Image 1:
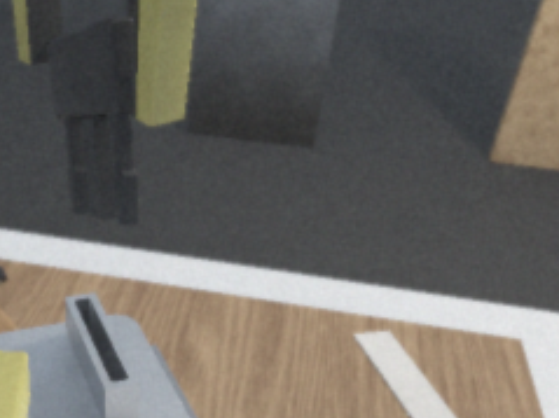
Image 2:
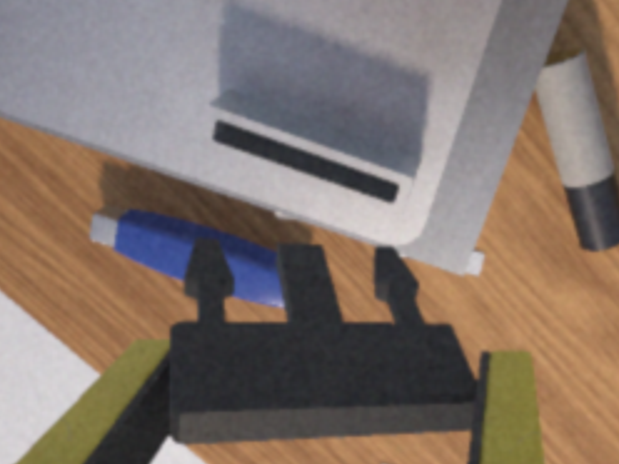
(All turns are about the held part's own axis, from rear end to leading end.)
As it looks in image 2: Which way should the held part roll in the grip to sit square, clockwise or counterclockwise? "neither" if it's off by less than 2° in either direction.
Counterclockwise
